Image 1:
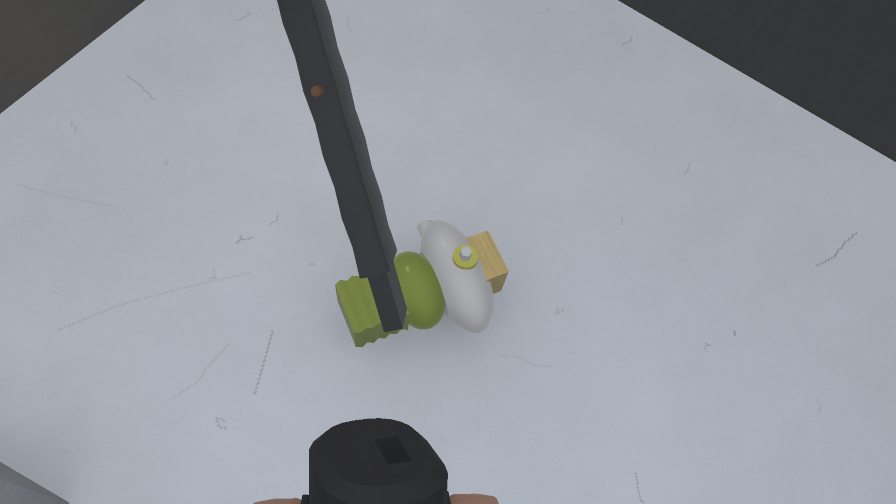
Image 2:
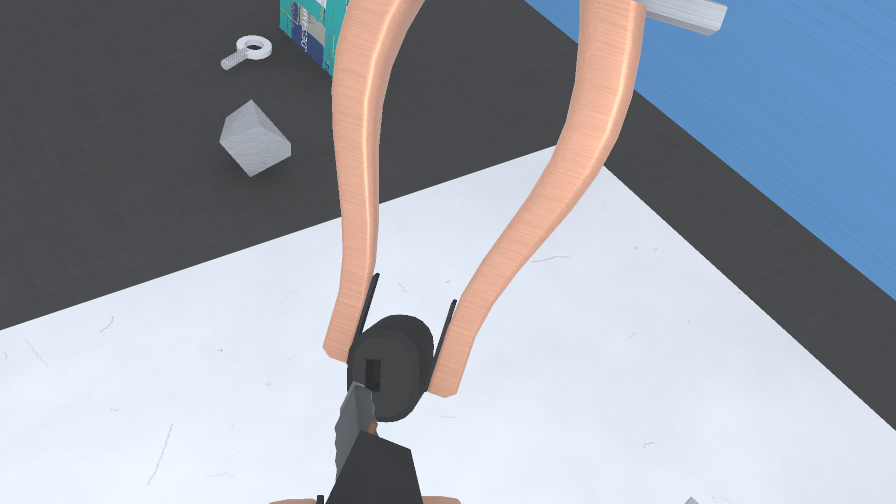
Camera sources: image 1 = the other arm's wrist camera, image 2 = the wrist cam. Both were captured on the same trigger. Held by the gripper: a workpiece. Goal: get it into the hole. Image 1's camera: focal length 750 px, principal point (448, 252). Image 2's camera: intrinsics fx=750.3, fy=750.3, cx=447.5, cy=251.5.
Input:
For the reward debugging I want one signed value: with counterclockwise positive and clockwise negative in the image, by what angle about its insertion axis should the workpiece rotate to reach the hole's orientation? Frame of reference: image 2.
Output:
24°
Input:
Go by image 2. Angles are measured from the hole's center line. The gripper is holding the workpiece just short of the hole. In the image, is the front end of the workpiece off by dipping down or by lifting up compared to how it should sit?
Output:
up
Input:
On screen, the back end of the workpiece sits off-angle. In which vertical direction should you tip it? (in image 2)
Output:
Up
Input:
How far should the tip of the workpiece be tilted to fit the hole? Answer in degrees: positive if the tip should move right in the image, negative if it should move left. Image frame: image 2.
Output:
+17°
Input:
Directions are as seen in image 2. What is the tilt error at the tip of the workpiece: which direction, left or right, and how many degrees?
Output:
Left, 17°
